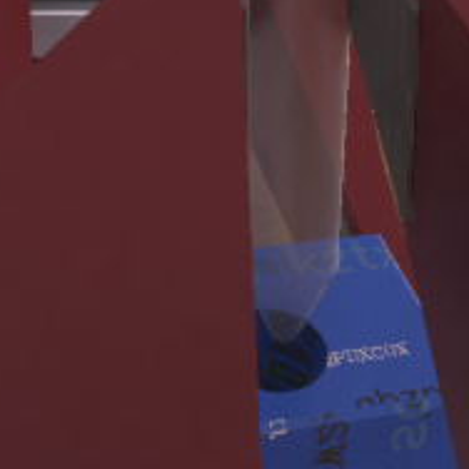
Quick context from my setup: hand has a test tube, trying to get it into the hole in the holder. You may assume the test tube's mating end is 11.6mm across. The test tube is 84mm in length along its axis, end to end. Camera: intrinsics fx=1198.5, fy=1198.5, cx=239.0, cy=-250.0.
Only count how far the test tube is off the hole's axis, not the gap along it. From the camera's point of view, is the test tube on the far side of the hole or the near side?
The far side

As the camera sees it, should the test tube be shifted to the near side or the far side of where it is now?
the near side

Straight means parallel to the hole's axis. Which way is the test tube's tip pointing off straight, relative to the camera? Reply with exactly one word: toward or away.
away

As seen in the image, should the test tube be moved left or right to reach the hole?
Left

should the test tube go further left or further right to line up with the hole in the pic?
further left

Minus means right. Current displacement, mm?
-1 mm

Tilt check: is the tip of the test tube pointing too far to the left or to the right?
right

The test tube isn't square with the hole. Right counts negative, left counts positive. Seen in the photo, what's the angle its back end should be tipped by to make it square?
-3.8°
